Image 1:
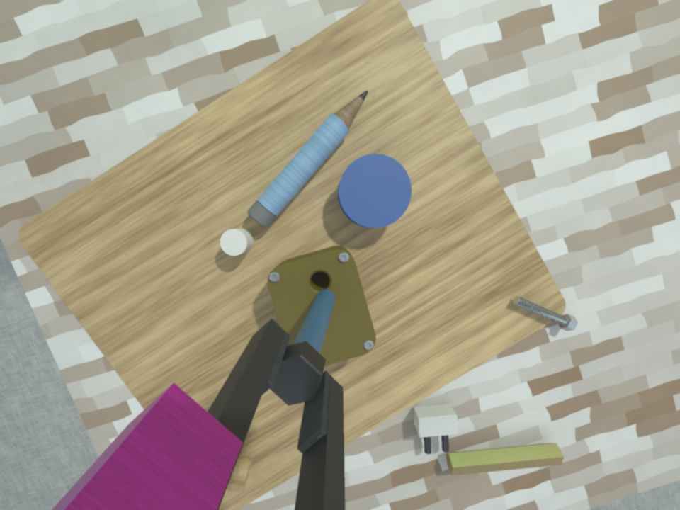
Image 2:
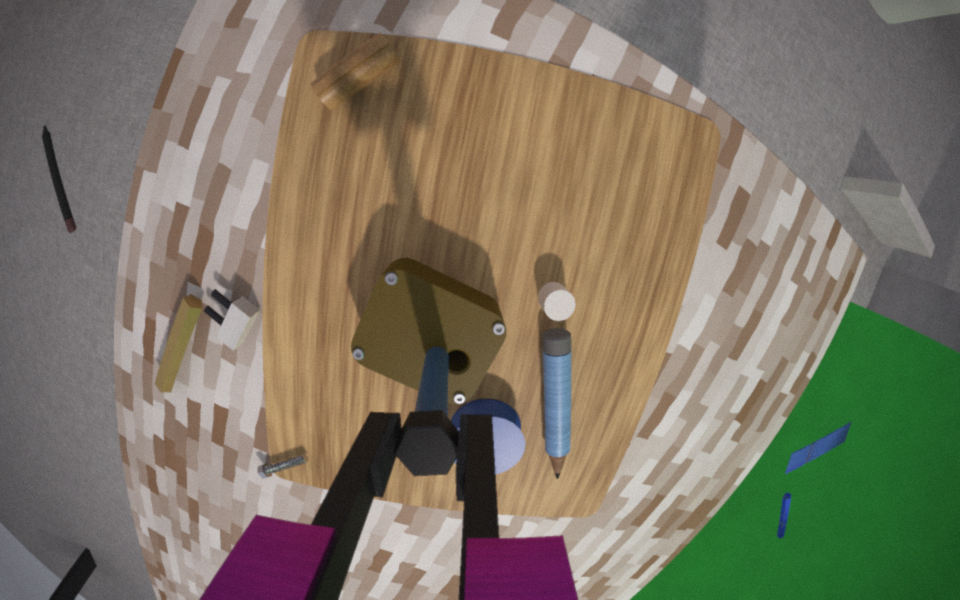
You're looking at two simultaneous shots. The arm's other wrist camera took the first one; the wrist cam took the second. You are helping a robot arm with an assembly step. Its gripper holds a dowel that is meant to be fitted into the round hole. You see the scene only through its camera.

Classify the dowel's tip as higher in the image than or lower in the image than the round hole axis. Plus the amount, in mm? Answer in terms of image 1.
8.9 mm lower
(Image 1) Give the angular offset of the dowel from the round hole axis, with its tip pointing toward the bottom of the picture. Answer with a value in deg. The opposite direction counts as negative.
-4.3
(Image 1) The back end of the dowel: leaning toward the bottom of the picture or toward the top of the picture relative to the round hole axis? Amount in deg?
4.3 degrees down
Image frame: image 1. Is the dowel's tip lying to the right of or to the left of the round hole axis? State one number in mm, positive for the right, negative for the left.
3.4
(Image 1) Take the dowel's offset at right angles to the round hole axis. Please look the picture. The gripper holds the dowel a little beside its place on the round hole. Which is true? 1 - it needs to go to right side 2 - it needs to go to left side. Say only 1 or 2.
2
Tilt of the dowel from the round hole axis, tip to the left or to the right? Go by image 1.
right
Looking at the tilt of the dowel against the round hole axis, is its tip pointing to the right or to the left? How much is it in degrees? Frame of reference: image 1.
5.8 degrees right
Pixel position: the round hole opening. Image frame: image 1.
[319, 281]
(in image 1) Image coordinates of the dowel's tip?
[325, 298]
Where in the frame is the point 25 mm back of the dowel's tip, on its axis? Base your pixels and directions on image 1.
[319, 314]
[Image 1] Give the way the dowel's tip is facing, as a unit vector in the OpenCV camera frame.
[0.08, -0.18, 0.98]
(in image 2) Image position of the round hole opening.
[456, 362]
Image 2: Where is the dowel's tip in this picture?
[436, 357]
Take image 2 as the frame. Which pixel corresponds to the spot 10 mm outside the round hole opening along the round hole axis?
[456, 371]
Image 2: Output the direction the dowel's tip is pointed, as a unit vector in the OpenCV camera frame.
[-0.07, -0.17, 0.98]
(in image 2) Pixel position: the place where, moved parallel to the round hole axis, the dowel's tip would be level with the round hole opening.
[437, 355]
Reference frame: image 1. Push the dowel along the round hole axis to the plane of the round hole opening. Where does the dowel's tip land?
[326, 297]
